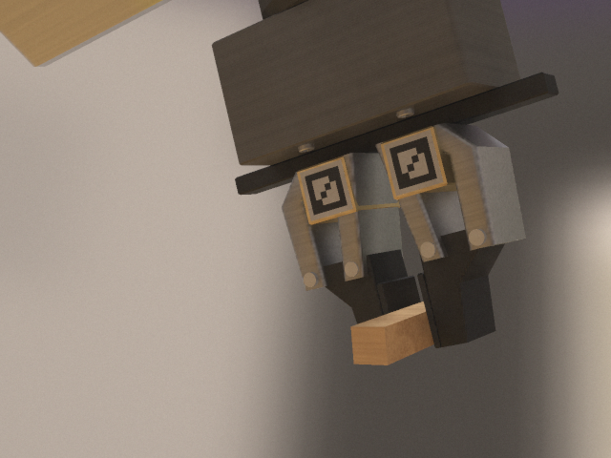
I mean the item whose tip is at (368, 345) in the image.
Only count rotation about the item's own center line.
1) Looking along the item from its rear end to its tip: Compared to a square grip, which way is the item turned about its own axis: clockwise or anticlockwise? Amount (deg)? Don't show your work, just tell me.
11.1° anticlockwise
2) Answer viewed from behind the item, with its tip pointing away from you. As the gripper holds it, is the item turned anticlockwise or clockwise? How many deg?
11.1° anticlockwise
